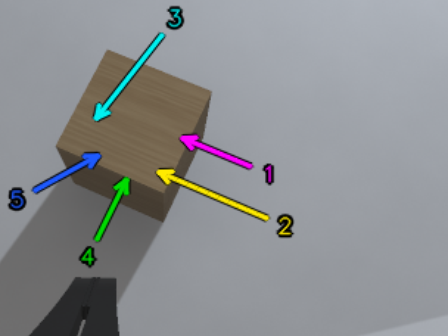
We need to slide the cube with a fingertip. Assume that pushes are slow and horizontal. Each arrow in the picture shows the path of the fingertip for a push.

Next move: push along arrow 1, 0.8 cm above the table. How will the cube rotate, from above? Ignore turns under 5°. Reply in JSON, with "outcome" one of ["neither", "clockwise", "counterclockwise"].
{"outcome": "counterclockwise"}
